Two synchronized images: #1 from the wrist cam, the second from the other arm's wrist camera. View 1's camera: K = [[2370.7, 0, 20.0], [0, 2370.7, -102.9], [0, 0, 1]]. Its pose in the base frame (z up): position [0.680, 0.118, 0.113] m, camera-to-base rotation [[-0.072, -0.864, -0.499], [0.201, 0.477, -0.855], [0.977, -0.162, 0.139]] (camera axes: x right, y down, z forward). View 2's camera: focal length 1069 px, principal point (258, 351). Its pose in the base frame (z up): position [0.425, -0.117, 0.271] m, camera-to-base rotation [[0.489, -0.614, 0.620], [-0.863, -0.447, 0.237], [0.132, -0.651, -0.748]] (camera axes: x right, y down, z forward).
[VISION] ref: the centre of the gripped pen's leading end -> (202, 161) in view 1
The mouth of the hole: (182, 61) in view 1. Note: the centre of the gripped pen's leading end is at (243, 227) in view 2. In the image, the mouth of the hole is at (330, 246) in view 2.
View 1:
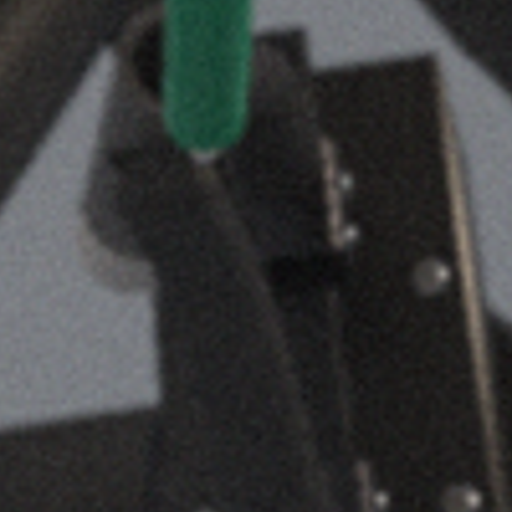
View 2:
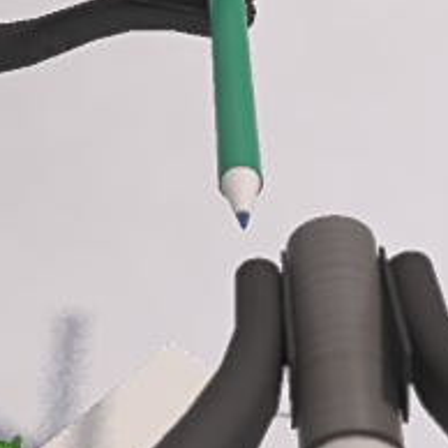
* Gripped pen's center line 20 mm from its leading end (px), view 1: (206, 82)
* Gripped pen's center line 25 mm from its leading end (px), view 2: (237, 140)
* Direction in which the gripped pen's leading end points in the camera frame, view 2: [0.06, 0.69, -0.72]
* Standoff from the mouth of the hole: 5 mm
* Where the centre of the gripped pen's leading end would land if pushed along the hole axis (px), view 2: (244, 248)
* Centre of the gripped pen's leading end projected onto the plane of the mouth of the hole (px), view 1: (196, 179)
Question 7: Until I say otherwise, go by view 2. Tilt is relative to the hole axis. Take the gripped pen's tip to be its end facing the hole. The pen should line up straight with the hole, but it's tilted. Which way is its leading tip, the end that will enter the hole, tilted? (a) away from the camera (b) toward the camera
b
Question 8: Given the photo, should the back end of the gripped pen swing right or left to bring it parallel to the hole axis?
Right
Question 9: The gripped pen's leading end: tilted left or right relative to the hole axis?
Right
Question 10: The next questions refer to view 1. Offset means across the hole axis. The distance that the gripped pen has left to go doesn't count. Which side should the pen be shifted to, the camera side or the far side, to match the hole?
The far side, 12 mm.
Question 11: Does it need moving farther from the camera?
Yes.
